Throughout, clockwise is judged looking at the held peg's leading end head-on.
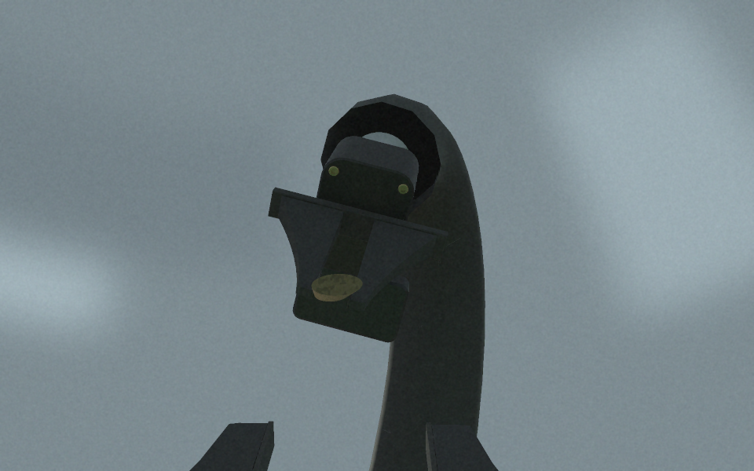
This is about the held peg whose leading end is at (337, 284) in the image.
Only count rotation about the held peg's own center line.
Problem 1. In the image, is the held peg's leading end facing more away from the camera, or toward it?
toward
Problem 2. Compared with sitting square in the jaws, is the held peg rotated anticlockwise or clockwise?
anticlockwise
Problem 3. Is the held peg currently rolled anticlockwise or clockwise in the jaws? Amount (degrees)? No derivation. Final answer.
18 degrees anticlockwise
